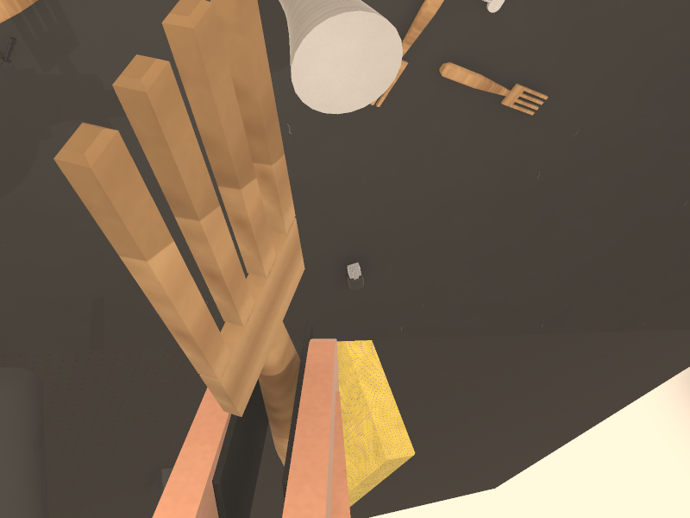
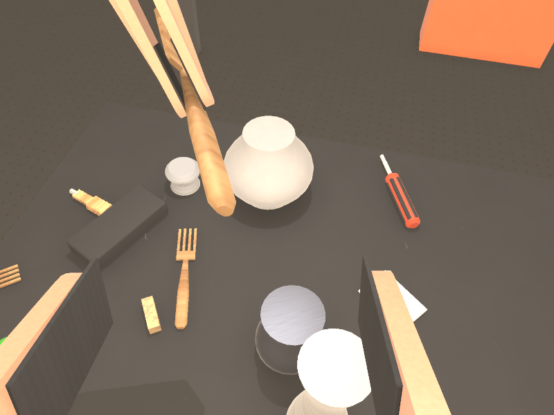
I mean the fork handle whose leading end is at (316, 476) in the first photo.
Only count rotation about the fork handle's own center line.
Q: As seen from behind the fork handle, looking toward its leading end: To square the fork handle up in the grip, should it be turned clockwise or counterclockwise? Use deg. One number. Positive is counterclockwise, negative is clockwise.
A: 17.7

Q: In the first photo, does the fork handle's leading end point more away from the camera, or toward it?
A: Away

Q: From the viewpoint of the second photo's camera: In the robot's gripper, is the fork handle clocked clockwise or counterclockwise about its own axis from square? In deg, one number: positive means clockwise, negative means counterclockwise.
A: -17.7

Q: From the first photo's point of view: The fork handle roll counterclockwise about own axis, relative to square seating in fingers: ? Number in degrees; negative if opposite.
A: -17.7

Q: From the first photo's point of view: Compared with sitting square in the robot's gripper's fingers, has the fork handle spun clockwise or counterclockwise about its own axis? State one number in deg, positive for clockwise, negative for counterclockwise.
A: 17.7
